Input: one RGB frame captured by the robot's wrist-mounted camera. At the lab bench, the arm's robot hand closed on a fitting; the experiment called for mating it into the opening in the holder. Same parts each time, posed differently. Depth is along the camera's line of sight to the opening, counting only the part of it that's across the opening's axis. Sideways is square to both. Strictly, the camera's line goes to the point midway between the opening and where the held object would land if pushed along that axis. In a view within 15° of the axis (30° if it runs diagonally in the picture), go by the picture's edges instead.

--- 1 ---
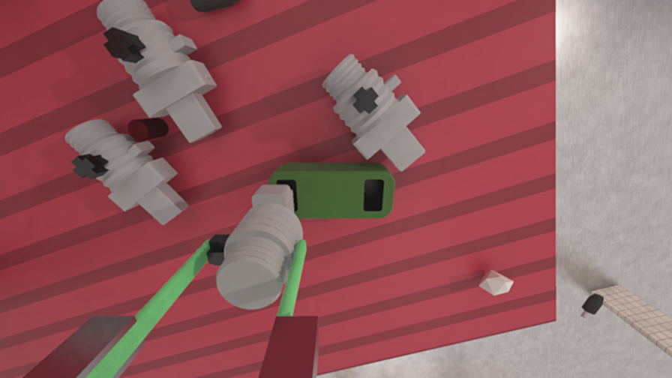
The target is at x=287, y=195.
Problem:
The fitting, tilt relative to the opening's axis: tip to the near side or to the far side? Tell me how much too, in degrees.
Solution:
0°
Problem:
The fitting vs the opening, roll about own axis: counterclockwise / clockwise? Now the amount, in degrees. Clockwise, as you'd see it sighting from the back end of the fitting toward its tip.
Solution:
0°
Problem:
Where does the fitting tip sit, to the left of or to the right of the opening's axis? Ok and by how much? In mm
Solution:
right, 2 mm
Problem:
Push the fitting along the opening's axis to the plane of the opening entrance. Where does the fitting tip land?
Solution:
x=287, y=199

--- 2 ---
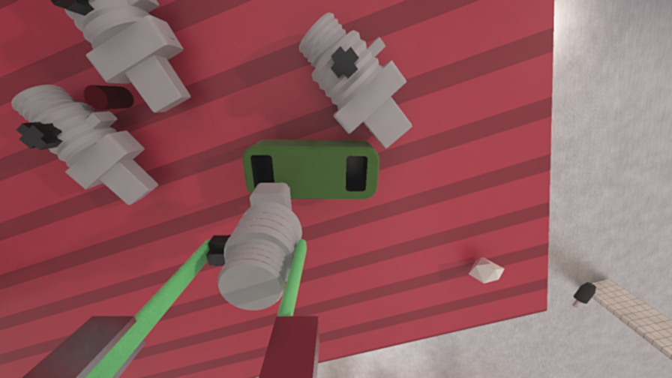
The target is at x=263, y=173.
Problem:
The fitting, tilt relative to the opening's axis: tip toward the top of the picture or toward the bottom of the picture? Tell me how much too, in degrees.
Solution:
up, 3°
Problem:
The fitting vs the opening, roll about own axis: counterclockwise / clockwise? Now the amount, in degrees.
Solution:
counterclockwise, 1°
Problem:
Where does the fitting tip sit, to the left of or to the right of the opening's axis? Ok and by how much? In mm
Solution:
right, 13 mm
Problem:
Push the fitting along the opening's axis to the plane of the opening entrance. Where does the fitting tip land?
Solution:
x=283, y=199

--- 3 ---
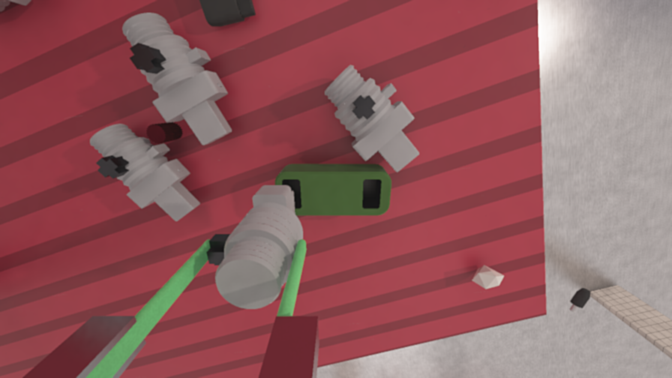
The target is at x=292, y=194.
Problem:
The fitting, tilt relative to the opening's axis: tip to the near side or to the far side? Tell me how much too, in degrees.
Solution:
0°
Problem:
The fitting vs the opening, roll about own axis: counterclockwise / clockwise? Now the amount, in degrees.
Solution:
0°
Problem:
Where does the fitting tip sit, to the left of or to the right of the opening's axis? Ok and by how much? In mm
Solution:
0 mm
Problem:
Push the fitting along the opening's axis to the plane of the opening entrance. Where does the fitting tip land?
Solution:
x=292, y=194

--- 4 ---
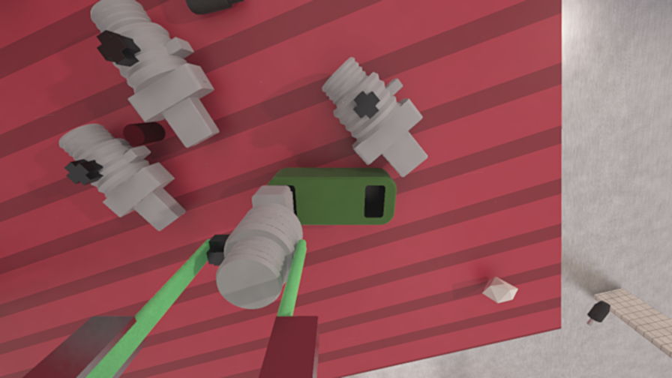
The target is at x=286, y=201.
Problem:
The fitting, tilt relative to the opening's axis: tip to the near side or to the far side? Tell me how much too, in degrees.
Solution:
far side, 1°
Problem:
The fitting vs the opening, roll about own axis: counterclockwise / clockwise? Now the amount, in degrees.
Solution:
0°
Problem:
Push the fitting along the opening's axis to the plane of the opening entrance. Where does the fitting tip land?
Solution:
x=285, y=204

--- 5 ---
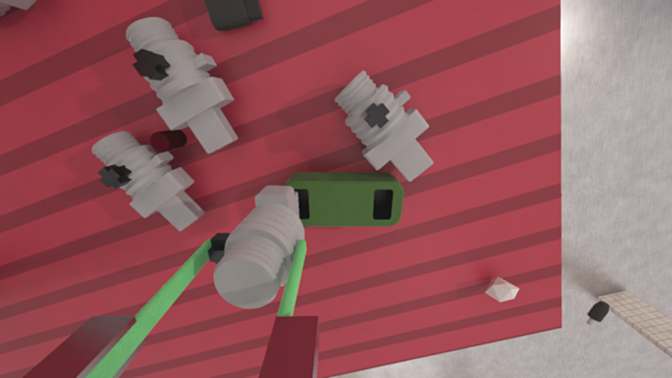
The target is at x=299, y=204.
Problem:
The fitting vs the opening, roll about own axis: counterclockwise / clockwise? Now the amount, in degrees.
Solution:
0°
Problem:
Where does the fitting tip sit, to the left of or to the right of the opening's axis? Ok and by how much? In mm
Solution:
left, 6 mm
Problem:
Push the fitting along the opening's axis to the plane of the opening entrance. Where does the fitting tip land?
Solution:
x=293, y=199

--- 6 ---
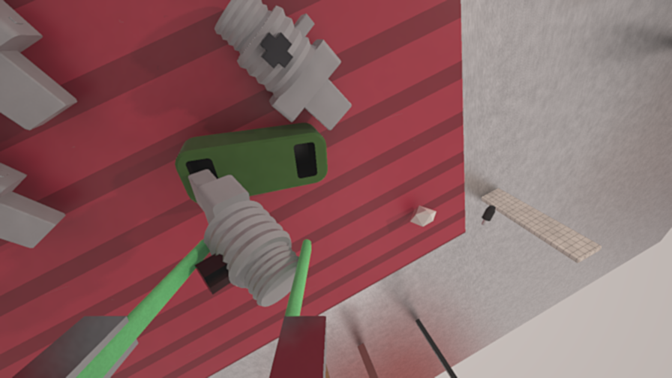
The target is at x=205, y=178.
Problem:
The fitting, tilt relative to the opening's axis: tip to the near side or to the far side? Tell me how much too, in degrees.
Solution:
near side, 3°
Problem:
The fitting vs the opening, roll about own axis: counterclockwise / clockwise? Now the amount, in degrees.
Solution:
clockwise, 4°
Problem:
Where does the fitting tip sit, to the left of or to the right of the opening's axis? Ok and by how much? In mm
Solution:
left, 1 mm
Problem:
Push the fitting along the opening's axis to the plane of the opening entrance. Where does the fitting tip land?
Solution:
x=203, y=181

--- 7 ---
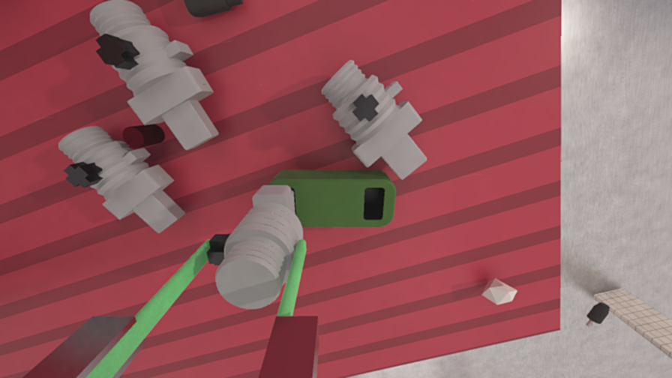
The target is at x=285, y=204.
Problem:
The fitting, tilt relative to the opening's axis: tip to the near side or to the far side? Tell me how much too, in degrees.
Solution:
0°
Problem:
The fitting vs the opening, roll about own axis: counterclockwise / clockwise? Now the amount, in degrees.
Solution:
0°
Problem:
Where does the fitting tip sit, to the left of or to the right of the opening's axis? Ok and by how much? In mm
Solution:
right, 1 mm
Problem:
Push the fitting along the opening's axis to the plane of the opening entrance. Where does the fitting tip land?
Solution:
x=287, y=204
